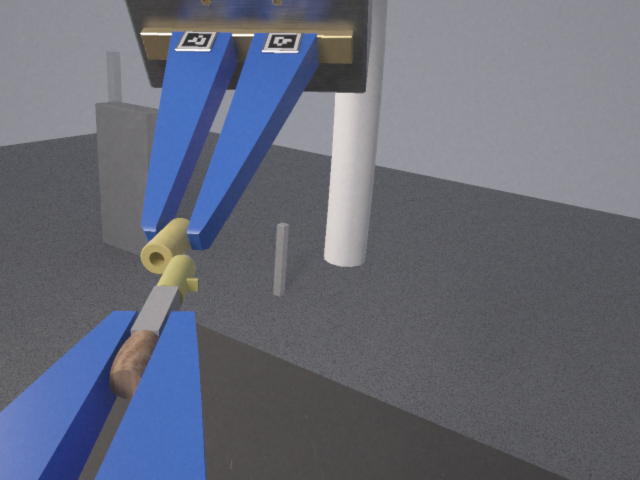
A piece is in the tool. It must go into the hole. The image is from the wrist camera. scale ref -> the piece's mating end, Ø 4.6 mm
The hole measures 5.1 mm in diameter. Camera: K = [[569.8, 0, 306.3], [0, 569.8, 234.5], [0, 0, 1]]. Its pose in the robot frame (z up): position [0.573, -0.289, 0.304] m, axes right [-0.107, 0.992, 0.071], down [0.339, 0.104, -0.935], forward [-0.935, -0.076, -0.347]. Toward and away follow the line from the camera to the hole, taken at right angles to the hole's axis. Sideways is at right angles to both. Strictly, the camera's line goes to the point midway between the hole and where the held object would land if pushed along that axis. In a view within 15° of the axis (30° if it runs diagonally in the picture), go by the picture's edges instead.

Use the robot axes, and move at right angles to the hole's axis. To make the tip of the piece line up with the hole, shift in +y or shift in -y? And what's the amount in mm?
10.5 mm -y
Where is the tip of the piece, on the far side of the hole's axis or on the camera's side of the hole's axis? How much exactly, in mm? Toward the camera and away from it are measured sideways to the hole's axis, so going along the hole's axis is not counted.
8.2 mm to the camera's side
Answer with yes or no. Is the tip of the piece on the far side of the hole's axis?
No
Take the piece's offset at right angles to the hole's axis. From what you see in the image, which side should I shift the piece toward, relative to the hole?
The left
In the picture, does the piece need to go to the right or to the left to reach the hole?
It needs to go to the left.
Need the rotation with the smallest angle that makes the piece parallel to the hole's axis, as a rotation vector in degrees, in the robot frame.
[0, 1, -8]
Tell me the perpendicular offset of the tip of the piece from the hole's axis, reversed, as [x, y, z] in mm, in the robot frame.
[-0.4, -10.5, -2.2]
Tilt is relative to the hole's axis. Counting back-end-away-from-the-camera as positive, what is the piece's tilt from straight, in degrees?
-6 degrees
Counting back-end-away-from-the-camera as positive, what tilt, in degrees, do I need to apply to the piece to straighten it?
6 degrees
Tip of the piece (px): [185, 261]
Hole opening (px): [156, 259]
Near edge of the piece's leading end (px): [189, 255]
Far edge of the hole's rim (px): [152, 264]
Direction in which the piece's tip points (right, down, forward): [-0.01, -0.36, 0.93]
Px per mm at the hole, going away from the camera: 2.7
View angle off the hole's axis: 33°
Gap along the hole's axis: 3.3 mm
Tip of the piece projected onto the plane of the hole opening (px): [188, 256]
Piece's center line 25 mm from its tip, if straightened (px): [154, 298]
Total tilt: 8°
